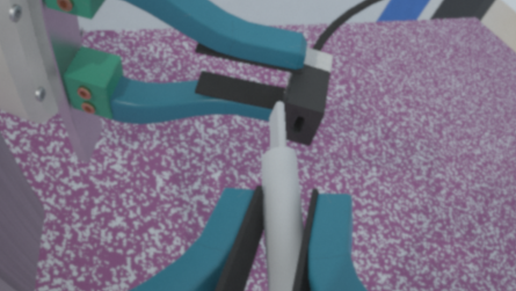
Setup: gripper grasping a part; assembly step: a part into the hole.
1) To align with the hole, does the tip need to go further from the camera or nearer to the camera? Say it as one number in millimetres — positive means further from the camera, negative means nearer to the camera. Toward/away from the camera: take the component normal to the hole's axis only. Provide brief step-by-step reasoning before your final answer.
Tip at x=276, y=110, hole at x=298, y=125
Gap along the axis ≈ 5.0 mm
Pushed straight in, it lands at x=280, y=96
Its miss has a component of 24.2 px nearer to the camera
Scale that way ≈ 2.34 px/mm
Offset = 24.2 / 2.34 = 10.3 mm
Final answer: 10.3
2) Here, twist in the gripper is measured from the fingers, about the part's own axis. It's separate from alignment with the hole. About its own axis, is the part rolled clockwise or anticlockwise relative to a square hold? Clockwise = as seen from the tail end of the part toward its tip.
clockwise
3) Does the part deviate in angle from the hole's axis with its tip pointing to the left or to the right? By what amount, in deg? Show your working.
Tip at x=276, y=110
30 mm back along its center line: x=282, y=213
If it were straight, that would be at x=253, y=213
The difference has a component of 29.2 px to the right
At about 4.76 px/mm, that's 29.2 / 4.76 = 6.1 mm
Its tail end leans asin(6.1 / 30) = 12° that way, so its tip points to the left
Final answer: left, 12°
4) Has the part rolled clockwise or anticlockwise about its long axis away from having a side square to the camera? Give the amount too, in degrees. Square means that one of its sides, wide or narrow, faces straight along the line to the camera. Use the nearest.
clockwise, 20°
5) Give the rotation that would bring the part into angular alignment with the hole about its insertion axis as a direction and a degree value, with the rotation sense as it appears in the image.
anticlockwise 7 deg
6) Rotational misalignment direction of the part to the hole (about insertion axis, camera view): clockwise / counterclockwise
clockwise
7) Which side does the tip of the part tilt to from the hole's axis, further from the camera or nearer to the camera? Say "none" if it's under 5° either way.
none
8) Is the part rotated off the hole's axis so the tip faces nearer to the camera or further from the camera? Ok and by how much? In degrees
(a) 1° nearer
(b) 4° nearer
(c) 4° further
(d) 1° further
c
